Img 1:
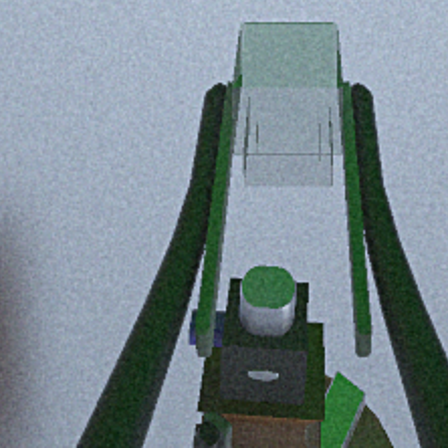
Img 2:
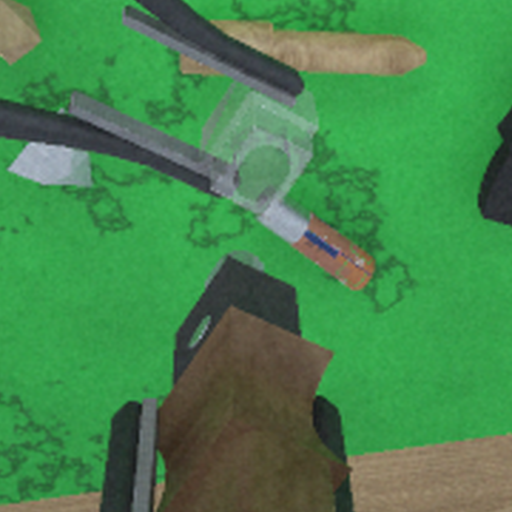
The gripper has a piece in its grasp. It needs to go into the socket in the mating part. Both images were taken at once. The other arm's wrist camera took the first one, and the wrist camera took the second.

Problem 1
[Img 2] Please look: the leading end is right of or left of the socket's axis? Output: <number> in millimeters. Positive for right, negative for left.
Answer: -5.5
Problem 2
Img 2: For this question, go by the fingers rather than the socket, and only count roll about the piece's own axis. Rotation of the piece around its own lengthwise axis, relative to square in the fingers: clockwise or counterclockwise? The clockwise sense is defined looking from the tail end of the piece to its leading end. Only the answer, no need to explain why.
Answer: Clockwise
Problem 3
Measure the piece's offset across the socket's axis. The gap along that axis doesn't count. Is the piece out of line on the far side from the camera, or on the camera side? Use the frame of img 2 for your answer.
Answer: On the far side from the camera, 1.1 mm.
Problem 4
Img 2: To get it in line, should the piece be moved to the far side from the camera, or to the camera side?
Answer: To the camera side, 1.1 mm.
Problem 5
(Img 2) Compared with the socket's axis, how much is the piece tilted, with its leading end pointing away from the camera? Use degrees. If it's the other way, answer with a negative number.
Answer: -3
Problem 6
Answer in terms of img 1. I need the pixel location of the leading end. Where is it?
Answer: (268,286)
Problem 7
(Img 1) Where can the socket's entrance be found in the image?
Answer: (288,156)
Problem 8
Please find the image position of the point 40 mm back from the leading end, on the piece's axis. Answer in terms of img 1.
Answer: (261,429)
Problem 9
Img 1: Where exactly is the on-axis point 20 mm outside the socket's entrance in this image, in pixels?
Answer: (289,240)
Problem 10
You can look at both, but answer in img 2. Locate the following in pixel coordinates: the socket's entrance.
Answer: (262,173)
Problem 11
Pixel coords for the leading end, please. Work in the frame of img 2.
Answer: (234,276)
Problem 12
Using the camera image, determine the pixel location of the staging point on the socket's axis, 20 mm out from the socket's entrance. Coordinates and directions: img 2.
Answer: (267,244)
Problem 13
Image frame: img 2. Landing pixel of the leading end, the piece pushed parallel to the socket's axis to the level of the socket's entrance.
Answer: (232,180)
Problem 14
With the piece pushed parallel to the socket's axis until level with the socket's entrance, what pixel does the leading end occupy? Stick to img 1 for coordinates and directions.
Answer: (266,176)
